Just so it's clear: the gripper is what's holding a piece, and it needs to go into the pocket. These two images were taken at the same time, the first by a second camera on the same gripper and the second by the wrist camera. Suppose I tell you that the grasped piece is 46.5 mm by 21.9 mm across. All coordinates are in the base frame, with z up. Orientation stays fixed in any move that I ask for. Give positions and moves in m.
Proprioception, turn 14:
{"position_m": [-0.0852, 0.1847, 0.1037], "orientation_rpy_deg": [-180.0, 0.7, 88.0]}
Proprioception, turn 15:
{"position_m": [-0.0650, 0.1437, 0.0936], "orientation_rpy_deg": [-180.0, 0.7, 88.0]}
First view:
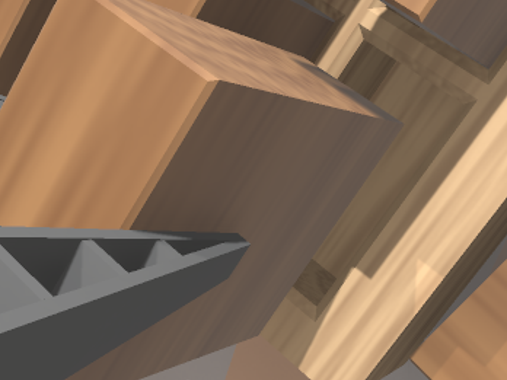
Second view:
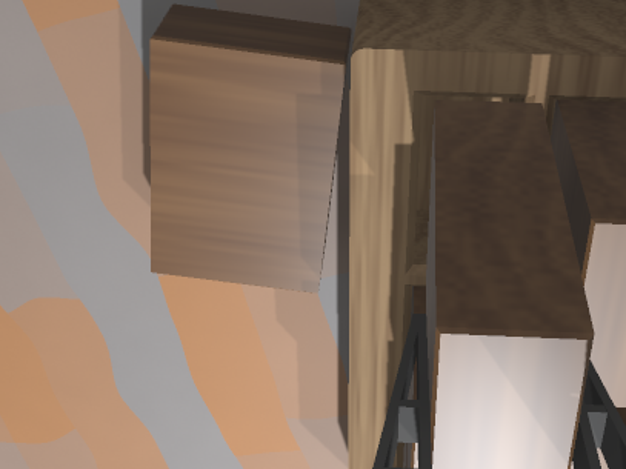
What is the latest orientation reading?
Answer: [-180.0, 0.7, 88.0]
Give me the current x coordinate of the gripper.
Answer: -0.0650 m
